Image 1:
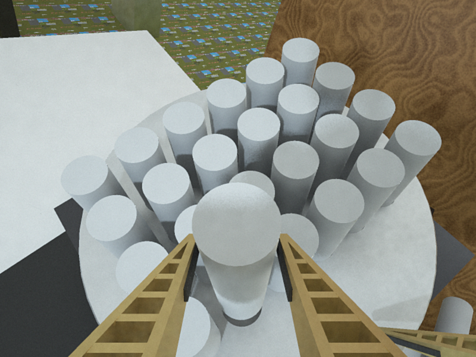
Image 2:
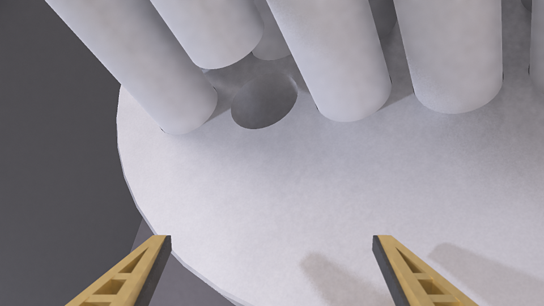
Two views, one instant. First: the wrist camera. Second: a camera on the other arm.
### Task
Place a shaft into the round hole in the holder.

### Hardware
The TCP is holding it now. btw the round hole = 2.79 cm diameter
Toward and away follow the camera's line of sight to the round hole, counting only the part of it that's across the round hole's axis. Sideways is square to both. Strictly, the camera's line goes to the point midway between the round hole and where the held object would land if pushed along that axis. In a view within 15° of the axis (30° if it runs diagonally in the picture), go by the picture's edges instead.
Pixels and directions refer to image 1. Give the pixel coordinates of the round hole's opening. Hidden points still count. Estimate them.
[241, 304]
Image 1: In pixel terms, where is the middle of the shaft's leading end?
[241, 295]
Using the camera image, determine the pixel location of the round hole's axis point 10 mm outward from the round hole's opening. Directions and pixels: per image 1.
[241, 301]
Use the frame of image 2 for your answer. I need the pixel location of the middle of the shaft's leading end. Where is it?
[226, 38]
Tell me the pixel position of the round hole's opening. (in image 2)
[263, 99]
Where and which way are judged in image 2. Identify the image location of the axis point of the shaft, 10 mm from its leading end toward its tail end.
[213, 15]
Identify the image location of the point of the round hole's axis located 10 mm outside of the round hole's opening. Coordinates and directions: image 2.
[253, 82]
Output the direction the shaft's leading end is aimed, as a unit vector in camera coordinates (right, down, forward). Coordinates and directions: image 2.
[0.36, 0.55, 0.75]
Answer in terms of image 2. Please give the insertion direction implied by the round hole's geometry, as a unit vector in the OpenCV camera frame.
[0.37, 0.55, 0.75]
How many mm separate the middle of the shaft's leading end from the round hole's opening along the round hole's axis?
33 mm
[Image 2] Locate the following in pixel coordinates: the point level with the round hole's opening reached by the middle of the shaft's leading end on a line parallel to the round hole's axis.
[263, 100]
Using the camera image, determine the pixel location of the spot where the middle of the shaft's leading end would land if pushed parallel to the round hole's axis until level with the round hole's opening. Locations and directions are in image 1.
[241, 304]
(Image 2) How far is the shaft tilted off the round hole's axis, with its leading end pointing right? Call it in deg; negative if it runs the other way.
0
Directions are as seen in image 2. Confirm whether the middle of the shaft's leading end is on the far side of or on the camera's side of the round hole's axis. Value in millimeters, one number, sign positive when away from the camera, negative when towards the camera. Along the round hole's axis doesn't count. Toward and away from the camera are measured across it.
0
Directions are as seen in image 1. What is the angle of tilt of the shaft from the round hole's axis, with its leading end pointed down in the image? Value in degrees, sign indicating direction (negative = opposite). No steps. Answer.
0
